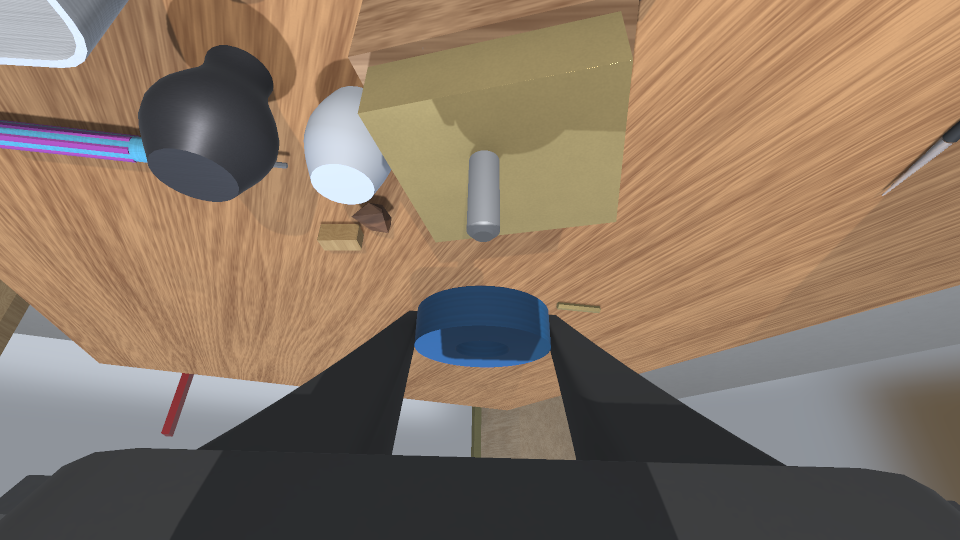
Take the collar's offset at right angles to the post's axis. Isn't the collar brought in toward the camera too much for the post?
Yes
